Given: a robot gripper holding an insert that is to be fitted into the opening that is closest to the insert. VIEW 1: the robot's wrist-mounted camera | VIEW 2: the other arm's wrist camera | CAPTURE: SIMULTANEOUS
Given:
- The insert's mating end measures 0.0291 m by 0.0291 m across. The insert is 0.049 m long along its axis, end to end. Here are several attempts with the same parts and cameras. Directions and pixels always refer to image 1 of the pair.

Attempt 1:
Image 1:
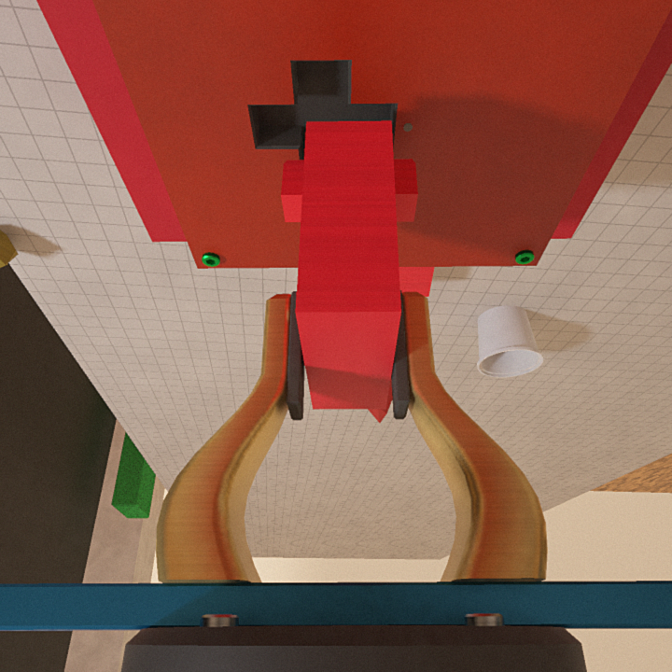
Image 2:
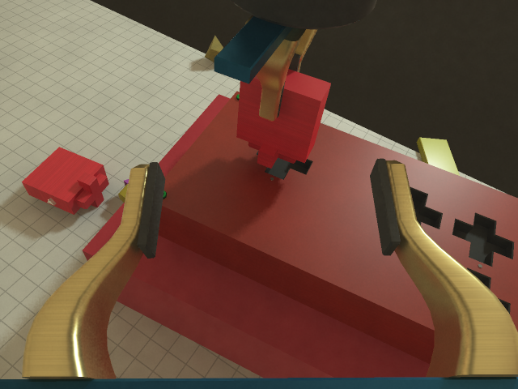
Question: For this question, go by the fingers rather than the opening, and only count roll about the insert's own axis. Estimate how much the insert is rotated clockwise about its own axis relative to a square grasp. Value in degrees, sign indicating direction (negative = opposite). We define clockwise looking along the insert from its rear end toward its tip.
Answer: 0
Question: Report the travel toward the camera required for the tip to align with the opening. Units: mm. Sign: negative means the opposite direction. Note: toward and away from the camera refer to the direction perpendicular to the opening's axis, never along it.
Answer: 5.8
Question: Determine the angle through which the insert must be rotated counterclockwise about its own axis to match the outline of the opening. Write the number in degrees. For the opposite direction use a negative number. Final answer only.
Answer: -1
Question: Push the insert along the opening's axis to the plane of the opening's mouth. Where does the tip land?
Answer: [348, 147]
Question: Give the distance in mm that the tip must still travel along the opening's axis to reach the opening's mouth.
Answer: 8.4 mm

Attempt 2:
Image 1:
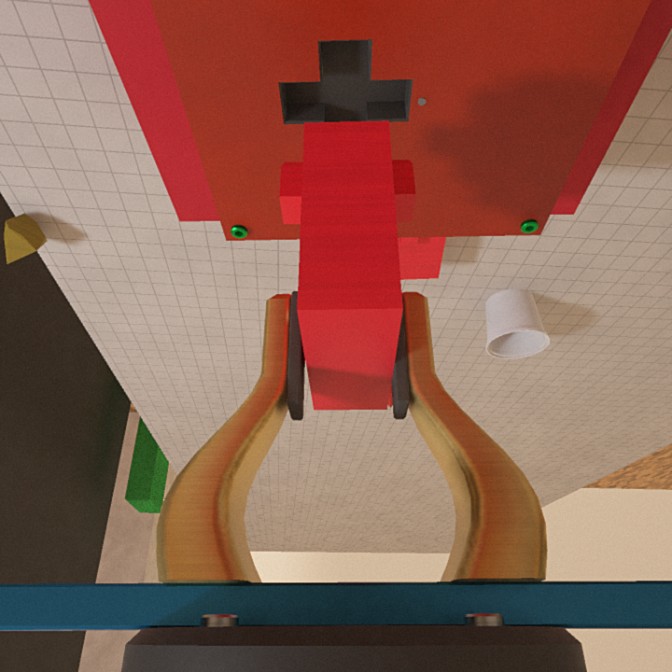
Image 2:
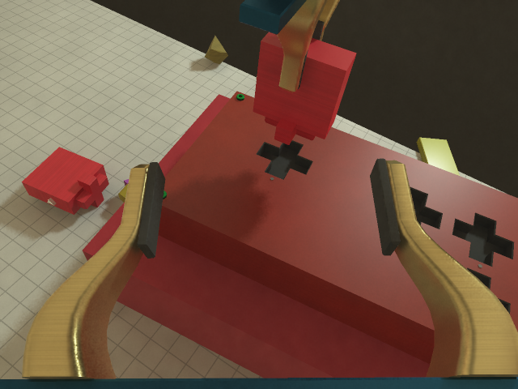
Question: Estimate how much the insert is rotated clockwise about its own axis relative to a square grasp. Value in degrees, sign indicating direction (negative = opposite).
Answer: 0
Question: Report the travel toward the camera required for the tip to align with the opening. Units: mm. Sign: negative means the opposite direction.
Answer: 0.0
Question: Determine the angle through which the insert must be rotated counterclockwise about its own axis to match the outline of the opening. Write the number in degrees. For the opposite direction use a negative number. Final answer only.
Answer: 0
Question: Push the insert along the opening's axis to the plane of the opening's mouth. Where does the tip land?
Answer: [345, 102]
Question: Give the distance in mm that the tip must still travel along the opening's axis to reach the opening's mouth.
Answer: 25.0 mm

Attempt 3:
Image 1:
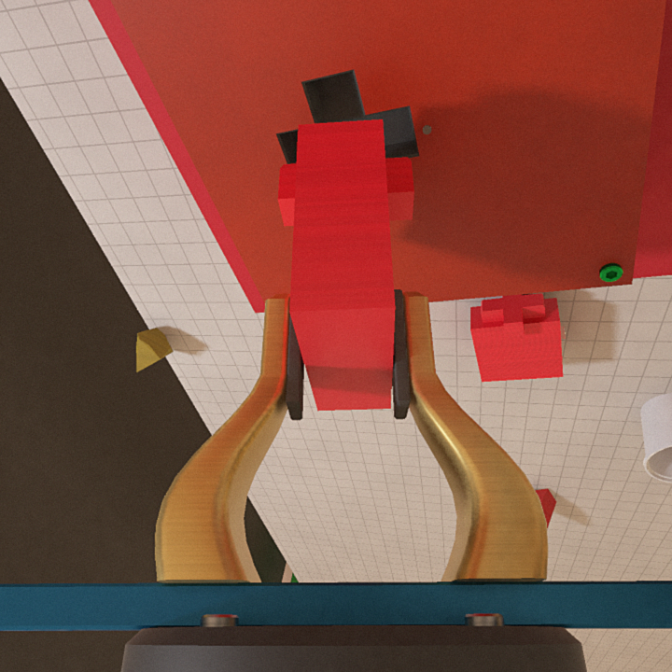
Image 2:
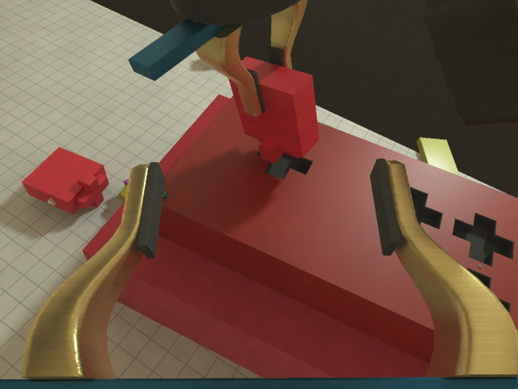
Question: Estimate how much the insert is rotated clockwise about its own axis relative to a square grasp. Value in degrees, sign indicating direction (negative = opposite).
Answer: -3
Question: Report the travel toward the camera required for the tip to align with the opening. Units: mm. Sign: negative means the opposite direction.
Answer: 1.8
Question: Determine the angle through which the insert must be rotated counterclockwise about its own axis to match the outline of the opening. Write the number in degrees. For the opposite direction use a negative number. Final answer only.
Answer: 13
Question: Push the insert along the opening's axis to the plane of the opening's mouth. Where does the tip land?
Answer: [352, 153]
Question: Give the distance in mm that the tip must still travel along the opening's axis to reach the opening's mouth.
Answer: 9.6 mm

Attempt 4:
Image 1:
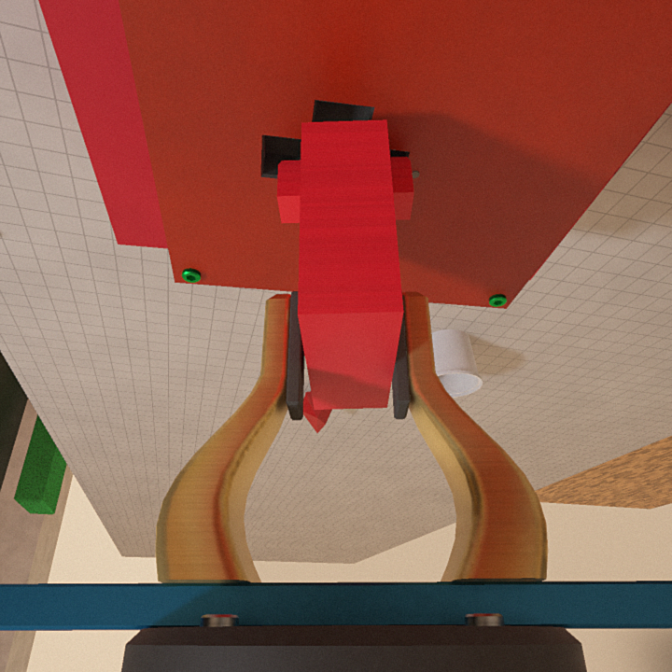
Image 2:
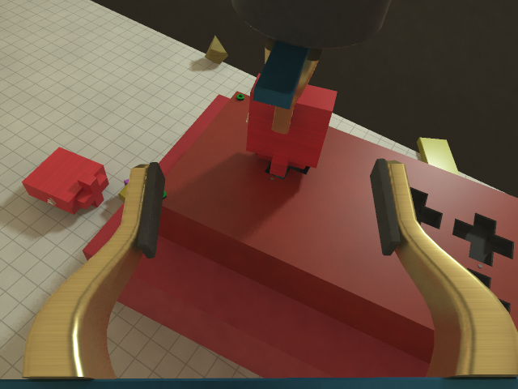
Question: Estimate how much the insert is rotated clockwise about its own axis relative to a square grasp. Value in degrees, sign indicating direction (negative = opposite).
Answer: 0
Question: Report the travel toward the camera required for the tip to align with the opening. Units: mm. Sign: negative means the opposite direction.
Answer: 1.0
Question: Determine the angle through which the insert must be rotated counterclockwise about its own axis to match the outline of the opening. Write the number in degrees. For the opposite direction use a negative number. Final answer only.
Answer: -10
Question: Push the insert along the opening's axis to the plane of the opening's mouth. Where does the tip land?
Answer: [344, 168]
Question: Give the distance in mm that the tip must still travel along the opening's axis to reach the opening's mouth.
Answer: 1.5 mm

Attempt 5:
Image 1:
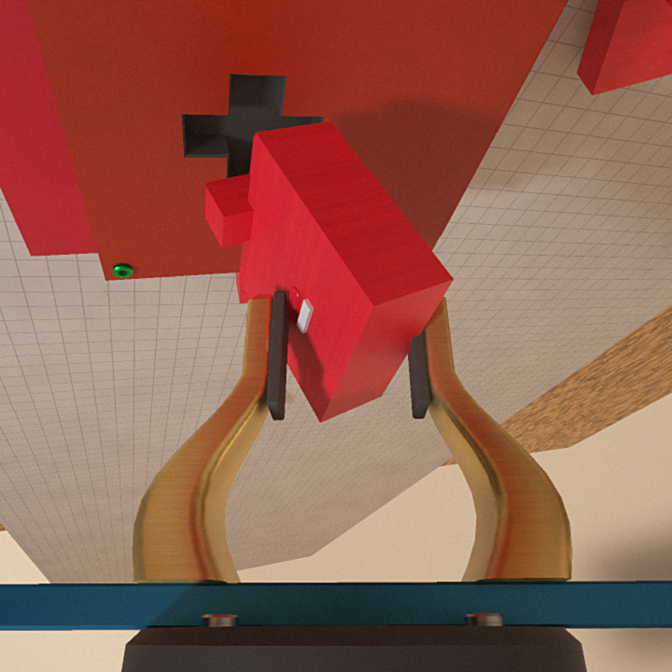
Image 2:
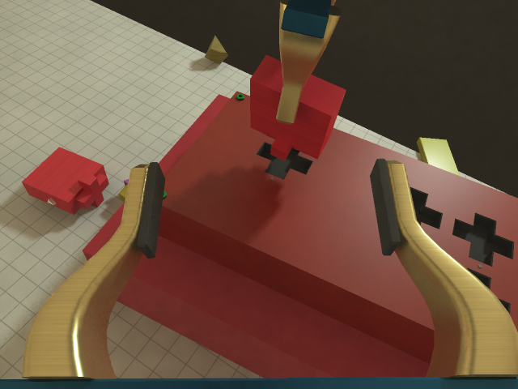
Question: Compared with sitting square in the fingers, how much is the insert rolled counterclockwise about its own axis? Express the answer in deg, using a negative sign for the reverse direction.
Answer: -16
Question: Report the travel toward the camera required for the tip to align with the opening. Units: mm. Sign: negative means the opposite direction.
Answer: -0.1
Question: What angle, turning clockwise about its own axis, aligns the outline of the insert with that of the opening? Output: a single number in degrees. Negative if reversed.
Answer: -3
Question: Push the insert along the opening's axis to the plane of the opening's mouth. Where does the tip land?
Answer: [254, 136]
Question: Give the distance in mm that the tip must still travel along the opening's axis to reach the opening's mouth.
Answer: 15.9 mm
